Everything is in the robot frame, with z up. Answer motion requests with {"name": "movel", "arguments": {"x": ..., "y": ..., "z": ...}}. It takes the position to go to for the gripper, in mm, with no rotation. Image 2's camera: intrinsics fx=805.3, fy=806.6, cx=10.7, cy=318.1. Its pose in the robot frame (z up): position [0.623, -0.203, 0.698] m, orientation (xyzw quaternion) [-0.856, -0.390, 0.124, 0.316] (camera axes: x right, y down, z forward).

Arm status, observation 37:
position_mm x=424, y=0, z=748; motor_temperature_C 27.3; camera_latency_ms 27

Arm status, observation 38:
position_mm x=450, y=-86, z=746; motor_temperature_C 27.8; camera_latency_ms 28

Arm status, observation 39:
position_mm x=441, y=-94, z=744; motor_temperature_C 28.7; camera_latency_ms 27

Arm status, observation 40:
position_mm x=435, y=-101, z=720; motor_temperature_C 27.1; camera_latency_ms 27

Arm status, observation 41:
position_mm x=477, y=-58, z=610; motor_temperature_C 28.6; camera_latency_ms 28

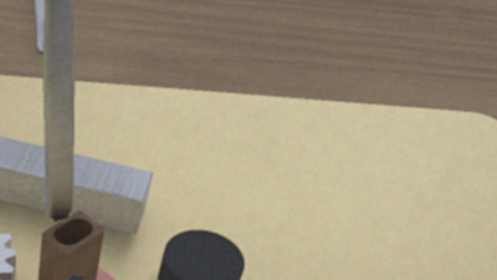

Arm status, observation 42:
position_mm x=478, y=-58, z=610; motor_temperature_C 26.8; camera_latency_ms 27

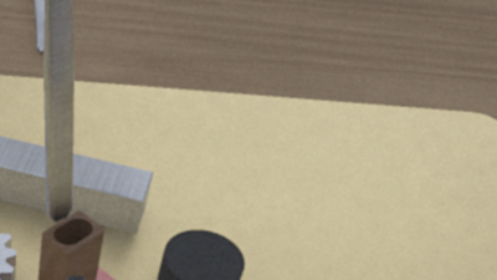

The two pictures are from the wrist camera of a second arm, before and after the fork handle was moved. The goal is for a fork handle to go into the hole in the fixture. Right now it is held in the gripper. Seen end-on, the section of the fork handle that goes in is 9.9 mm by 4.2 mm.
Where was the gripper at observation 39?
x=441, y=-94, z=744
